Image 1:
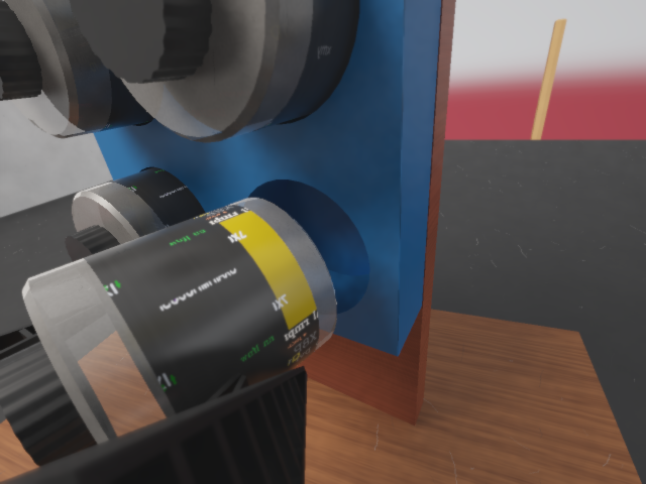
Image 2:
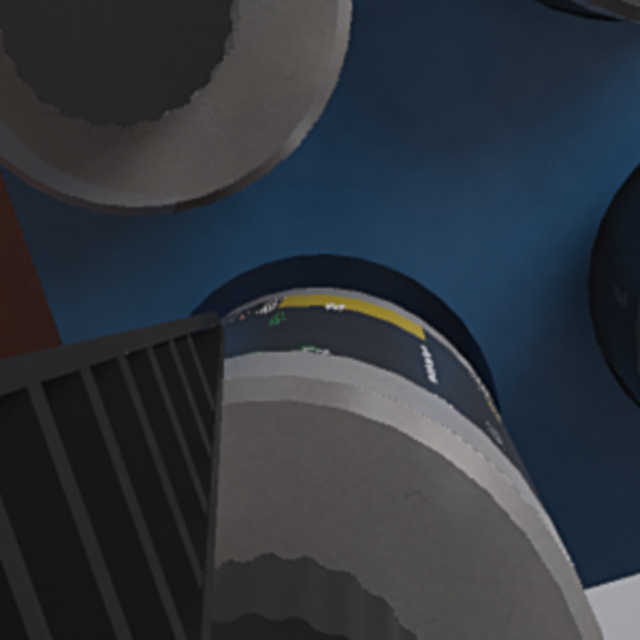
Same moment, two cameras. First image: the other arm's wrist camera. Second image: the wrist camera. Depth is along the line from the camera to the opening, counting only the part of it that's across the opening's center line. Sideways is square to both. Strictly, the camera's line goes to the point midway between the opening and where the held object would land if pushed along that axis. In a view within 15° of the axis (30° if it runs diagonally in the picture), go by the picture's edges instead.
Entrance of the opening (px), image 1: [299, 252]
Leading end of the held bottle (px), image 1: [281, 272]
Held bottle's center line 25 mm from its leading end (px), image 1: [228, 303]
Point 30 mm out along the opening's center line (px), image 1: [255, 290]
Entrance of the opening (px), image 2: [324, 426]
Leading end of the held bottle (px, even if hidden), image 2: [323, 479]
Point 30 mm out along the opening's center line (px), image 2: [325, 526]
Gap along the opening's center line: 15.3 mm
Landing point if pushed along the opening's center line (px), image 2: [323, 433]
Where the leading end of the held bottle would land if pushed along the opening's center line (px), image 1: [301, 254]
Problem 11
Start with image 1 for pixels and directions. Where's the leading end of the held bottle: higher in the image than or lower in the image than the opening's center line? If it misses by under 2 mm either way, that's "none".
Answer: none
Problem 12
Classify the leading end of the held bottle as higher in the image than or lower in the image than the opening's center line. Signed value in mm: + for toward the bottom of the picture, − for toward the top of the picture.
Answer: 1.2
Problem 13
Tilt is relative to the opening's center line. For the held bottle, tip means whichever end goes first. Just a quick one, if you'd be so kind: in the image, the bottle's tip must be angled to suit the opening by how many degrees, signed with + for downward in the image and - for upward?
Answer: -10°
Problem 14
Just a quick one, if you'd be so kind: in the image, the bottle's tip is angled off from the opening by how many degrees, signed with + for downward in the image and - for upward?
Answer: +10°
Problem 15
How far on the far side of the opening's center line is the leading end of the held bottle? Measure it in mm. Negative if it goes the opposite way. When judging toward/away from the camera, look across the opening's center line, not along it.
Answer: -0.5
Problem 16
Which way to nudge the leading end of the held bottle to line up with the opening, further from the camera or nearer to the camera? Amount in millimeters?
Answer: 0.5 mm further
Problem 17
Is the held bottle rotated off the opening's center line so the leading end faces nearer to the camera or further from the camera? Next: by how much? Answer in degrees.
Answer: 10° nearer
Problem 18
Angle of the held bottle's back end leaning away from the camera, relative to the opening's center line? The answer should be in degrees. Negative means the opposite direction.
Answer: 10
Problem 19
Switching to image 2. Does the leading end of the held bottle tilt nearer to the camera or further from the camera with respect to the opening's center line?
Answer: Further
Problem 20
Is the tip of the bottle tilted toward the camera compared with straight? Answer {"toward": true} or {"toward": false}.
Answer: {"toward": false}
